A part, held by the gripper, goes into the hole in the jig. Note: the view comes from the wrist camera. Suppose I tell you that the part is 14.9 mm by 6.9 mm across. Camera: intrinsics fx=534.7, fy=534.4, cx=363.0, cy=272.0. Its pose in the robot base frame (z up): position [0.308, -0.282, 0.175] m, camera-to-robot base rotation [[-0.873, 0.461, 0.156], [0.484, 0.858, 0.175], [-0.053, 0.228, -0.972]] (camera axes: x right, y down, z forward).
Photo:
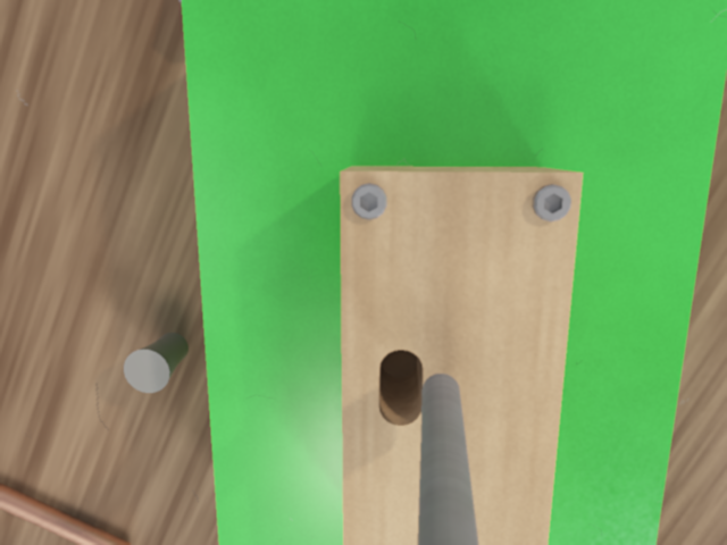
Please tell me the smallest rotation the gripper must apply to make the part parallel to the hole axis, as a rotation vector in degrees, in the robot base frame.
[-2, -3, 0]
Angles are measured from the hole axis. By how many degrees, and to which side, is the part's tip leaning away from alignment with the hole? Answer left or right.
4 degrees, right
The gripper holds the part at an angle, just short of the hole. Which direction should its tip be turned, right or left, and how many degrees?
Left, 4 degrees
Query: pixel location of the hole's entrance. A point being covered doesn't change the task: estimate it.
[400, 388]
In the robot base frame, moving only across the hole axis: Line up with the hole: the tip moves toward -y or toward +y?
-y
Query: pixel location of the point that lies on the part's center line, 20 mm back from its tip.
[442, 474]
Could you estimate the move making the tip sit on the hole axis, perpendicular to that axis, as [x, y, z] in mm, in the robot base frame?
[6.6, -2.9, 0.0]
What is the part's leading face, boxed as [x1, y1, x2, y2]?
[421, 373, 459, 446]
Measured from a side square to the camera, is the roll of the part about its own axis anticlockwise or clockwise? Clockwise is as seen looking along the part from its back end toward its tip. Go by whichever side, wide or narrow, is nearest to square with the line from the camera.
Clockwise
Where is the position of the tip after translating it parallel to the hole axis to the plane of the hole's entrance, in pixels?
[435, 386]
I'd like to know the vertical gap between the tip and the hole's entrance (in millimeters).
10.4
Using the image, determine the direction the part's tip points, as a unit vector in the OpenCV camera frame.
[0.12, -0.23, 0.97]
